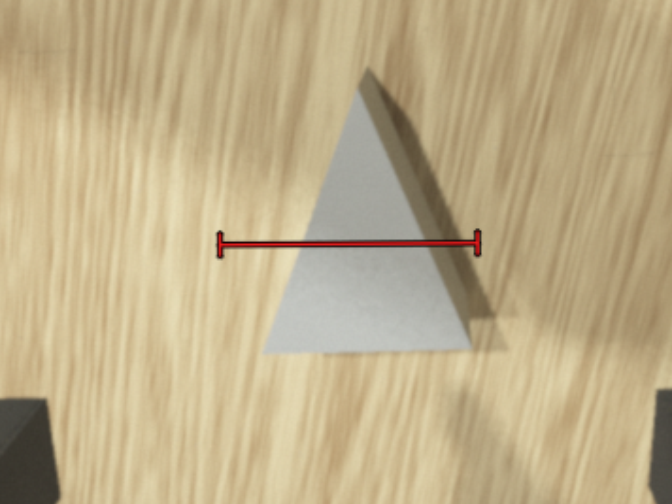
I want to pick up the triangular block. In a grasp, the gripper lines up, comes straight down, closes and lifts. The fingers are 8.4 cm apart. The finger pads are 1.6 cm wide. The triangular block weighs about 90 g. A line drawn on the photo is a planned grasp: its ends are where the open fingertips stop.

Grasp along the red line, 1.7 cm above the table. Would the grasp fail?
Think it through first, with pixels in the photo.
Open fingertips: (220, 244) and (477, 243)
Way in: clear.
The fingers overlap it by 1.9 cm from their tips.
Width at the pads: 5.0 cm
Once gripped, the pads press on it about 20° from head-on.
Weight: about 90 g
Center of mass: (368, 244), 0.1 cm horizontally from the middle of where it's gripped
The pads can hold that.
Answer: No
